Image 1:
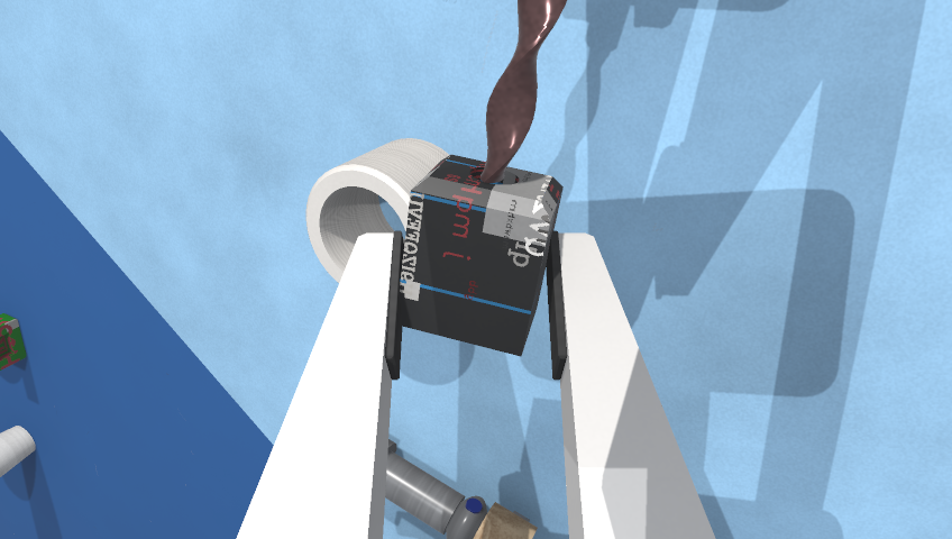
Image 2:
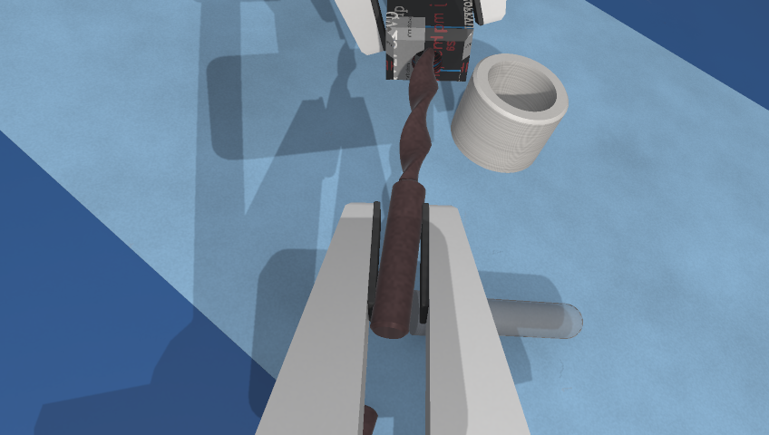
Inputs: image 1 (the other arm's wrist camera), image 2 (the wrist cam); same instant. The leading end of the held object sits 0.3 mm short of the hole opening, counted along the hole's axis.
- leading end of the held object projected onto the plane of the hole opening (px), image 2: (427, 57)
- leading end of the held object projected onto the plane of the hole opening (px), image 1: (492, 178)
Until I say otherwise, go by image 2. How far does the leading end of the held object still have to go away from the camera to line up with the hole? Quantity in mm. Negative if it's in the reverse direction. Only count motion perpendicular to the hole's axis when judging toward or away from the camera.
1.6
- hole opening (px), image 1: (494, 175)
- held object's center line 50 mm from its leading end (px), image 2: (404, 220)
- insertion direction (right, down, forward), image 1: [-0.15, 0.89, 0.44]
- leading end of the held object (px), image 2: (427, 58)
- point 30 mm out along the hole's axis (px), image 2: (426, 151)
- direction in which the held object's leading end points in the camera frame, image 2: [0.14, -0.84, 0.53]
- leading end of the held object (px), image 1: (492, 176)
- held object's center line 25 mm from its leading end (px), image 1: (536, 17)
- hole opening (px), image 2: (427, 62)
